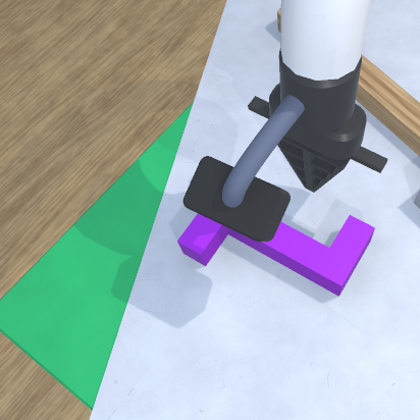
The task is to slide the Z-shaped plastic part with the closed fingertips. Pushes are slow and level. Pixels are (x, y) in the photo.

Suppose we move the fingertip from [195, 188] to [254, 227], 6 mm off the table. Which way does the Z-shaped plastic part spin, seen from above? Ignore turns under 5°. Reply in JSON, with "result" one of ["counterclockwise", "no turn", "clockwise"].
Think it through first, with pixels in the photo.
In the photo, it goes mostly right.
The center of mass is at [276, 240]. Projected to the push's height, it's at [277, 244].
The push's line passes through the center of mass.
Pushing right, through the center of mass, slides it with almost no turn.
Answer: {"result": "no turn"}
